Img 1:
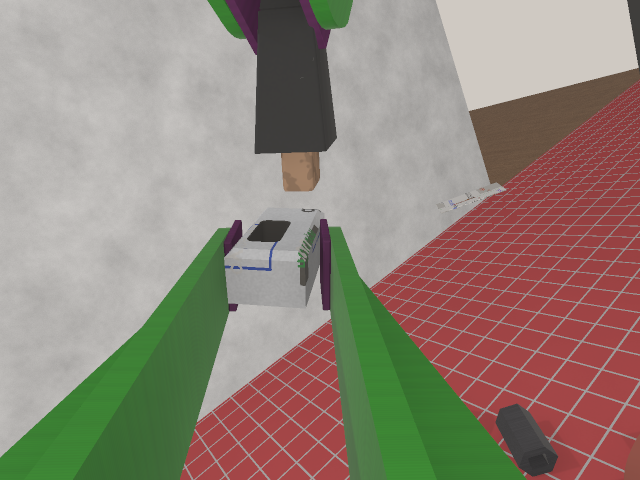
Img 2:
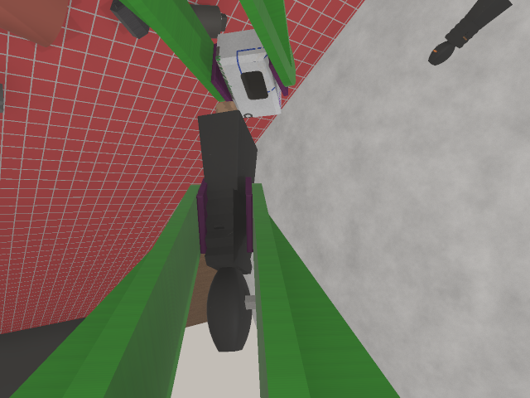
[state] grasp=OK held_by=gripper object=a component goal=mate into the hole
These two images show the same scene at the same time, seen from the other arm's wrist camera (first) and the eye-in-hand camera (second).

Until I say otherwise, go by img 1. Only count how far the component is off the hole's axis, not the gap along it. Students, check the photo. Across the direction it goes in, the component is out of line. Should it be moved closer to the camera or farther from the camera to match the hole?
Farther
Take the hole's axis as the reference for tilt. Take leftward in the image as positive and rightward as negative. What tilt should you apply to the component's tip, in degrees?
2.1°
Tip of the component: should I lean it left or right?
Left.
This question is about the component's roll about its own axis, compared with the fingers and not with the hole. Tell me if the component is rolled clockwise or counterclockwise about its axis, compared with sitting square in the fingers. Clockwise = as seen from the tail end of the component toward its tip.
Counterclockwise
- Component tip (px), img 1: x=302, y=185
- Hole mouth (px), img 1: x=270, y=230
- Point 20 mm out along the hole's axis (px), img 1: x=266, y=164
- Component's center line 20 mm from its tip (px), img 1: x=298, y=110
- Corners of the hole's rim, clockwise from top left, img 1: x=262, y=220, x=291, y=221, x=278, y=242, x=245, y=240
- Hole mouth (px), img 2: x=254, y=86
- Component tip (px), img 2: x=230, y=112
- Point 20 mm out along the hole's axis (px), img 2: x=253, y=123
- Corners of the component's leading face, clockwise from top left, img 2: x=215, y=103, x=233, y=100, x=243, y=121, x=227, y=124
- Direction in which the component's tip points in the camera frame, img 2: [-0.03, -0.94, 0.35]
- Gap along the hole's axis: 14.6 mm
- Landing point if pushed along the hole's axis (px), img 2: x=231, y=86
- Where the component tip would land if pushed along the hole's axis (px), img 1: x=303, y=233
